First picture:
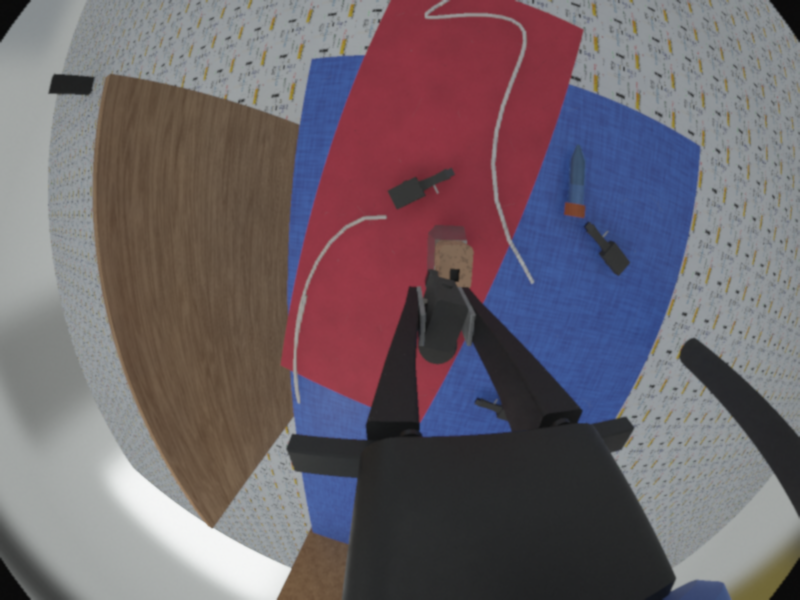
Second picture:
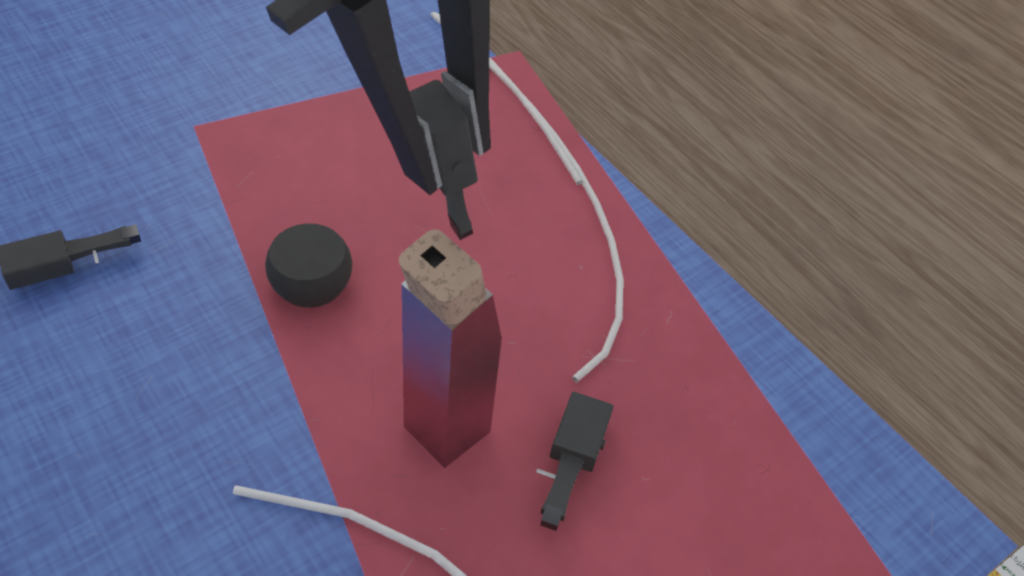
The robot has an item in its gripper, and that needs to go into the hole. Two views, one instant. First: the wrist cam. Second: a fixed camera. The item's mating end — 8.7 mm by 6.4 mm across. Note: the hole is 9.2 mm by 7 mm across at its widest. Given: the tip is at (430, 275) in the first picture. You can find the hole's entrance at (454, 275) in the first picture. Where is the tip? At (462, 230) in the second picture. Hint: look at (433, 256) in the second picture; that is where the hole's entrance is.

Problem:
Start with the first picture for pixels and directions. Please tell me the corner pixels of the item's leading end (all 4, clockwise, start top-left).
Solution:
(428, 268), (436, 271), (433, 282), (424, 280)
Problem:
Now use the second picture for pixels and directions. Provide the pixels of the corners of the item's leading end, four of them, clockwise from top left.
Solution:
(451, 227), (463, 220), (473, 234), (460, 240)
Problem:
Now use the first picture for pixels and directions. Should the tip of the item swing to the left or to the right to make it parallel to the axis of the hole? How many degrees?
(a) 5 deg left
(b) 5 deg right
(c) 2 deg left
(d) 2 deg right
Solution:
c
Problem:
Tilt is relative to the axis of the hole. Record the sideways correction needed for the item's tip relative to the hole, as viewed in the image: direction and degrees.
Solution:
Left, 2°
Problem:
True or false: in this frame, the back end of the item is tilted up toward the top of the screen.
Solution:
False
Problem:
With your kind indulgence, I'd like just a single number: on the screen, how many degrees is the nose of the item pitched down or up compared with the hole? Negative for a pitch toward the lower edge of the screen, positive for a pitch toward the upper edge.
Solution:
+3°
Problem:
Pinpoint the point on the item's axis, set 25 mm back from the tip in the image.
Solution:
(434, 288)
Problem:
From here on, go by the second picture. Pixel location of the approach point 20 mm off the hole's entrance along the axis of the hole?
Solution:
(425, 230)
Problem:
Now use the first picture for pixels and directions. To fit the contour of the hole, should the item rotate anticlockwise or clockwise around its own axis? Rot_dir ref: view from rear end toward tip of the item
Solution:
anticlockwise
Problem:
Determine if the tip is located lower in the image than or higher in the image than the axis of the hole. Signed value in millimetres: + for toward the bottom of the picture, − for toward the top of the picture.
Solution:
0.0
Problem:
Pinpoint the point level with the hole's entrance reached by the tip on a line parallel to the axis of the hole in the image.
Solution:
(430, 275)
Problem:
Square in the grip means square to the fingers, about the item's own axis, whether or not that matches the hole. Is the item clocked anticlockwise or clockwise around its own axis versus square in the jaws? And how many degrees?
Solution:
14 deg clockwise
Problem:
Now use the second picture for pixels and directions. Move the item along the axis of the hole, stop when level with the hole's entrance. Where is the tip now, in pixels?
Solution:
(462, 231)
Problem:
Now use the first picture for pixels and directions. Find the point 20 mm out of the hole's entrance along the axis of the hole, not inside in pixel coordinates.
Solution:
(461, 283)
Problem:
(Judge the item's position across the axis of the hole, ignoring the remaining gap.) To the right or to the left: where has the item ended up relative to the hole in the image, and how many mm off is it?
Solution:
To the left, 16.6 mm
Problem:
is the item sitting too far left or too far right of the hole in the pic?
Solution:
too far left
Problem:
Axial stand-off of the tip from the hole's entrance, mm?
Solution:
1.0 mm
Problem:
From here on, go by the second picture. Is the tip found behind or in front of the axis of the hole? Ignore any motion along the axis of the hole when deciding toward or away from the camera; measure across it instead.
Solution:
behind
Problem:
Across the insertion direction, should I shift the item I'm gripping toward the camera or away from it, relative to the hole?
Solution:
I should shift it toward the camera.
